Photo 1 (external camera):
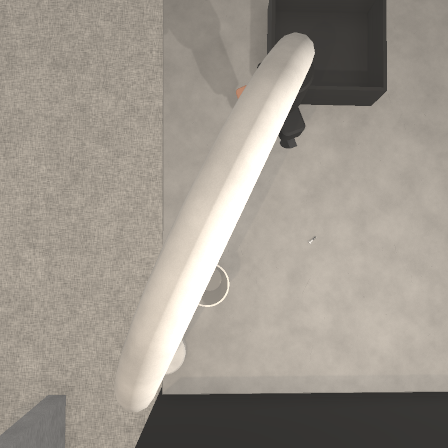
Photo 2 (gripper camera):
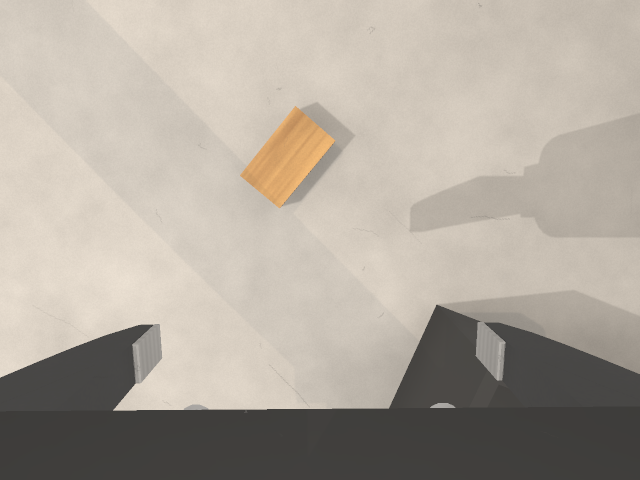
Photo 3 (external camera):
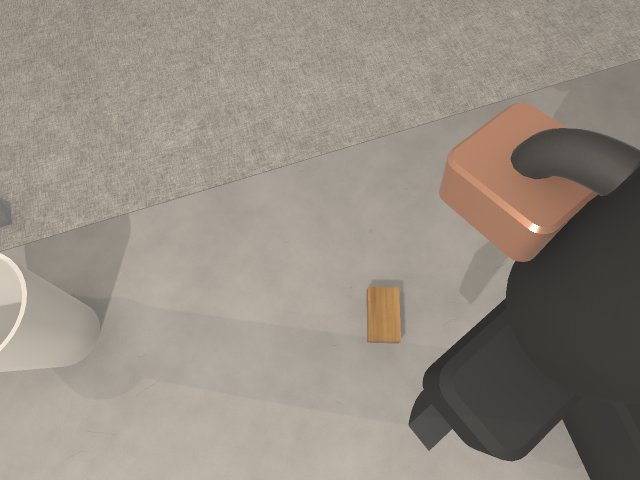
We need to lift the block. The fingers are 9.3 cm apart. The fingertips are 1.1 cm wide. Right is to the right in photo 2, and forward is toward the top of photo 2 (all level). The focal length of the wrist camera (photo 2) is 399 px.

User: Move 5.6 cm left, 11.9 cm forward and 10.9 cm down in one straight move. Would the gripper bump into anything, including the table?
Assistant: No.

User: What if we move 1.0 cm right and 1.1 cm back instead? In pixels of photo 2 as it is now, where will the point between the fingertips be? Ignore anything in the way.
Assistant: (352, 375)

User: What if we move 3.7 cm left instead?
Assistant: (194, 340)
